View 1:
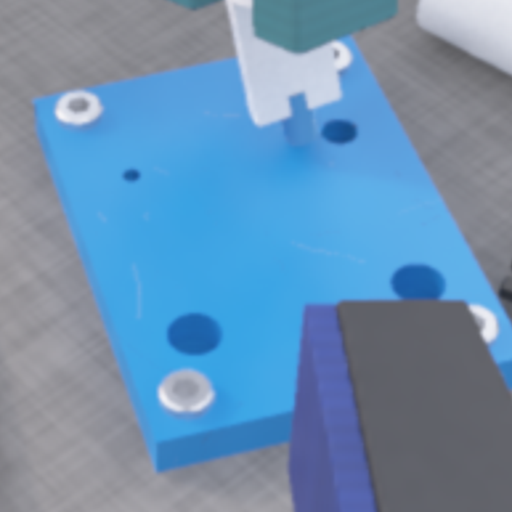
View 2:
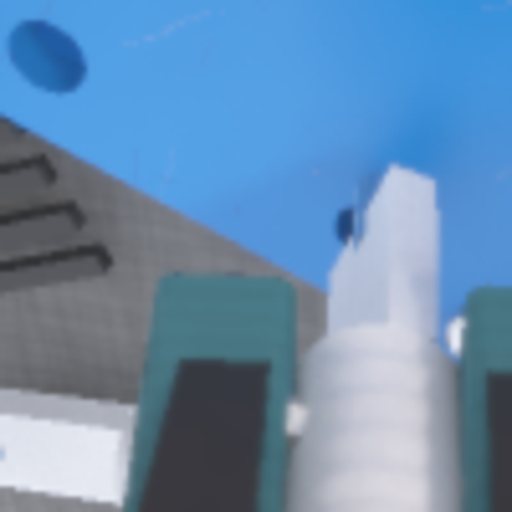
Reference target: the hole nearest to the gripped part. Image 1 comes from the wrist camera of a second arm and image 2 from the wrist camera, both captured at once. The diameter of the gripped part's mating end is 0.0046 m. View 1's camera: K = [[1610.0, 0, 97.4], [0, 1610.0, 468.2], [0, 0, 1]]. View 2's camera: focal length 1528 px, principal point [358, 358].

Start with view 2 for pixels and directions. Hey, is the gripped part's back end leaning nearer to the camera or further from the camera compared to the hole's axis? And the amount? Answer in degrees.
8.0° nearer
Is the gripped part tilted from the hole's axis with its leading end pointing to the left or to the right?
left
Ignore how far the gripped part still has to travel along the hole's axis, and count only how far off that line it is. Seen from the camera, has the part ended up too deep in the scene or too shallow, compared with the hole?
Too shallow
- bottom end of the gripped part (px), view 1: [301, 137]
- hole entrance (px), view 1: [339, 131]
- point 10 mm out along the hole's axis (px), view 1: [345, 75]
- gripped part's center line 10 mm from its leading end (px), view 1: [289, 75]
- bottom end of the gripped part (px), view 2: [383, 191]
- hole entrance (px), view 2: [362, 231]
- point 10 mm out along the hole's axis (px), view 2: [326, 307]
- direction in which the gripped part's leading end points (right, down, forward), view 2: [0.03, -0.67, 0.74]
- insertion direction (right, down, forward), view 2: [0.29, -0.68, 0.68]
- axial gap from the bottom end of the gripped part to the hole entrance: 0.7 mm
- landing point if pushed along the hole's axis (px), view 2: [385, 186]
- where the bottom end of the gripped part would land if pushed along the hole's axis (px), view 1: [301, 141]
